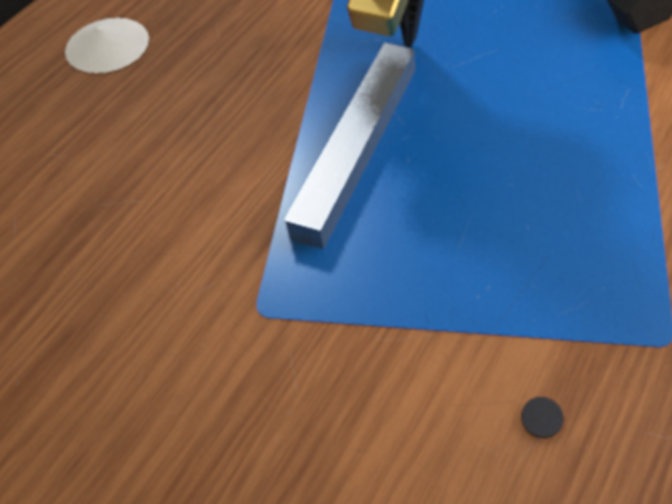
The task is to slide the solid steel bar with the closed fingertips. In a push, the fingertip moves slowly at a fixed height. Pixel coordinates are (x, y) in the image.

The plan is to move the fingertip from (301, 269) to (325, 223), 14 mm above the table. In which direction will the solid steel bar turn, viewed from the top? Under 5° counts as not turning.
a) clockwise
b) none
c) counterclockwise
b
